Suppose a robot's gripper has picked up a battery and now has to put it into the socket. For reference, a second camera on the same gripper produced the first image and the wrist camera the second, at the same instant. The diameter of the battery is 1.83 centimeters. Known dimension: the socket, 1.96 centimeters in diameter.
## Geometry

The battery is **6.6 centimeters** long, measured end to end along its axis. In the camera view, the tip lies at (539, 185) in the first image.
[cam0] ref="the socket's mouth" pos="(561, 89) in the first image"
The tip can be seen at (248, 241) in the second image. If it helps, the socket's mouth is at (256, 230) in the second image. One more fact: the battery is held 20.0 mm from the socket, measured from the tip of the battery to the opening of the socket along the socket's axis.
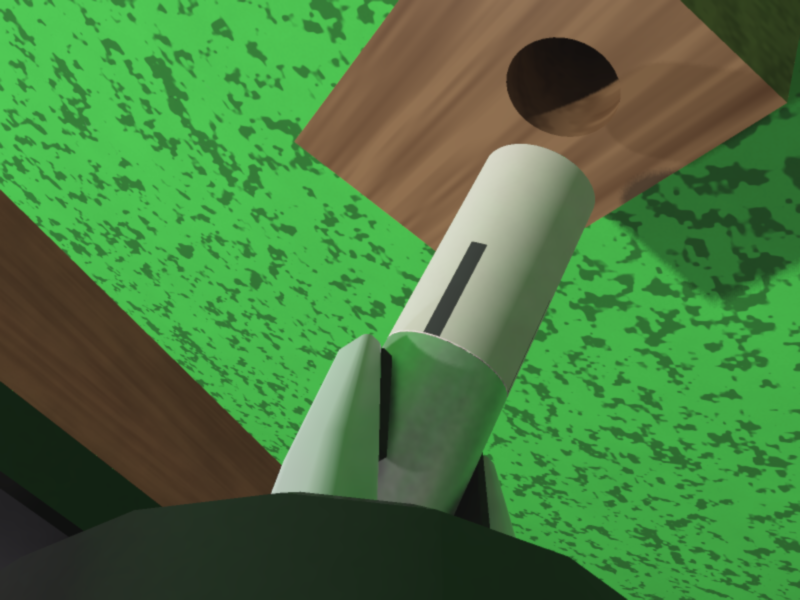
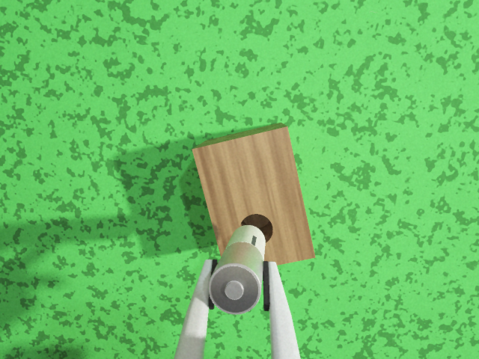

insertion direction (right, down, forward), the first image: [0.39, -0.74, 0.55]
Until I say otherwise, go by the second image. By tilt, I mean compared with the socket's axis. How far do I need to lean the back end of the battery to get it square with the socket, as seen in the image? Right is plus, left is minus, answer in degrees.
3°
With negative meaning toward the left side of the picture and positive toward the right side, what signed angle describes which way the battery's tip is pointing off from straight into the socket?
+3°
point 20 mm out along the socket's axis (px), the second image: (256, 243)
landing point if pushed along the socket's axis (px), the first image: (572, 109)
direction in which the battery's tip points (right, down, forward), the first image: [0.44, -0.78, 0.44]
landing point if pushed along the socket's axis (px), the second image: (249, 228)
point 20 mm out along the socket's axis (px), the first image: (526, 165)
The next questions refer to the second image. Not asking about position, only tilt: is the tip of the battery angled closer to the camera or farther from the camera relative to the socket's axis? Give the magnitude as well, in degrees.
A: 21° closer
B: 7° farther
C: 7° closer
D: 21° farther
B
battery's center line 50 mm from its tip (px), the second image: (238, 274)
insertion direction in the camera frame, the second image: [0.05, -0.20, 0.98]
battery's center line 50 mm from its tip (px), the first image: (398, 464)
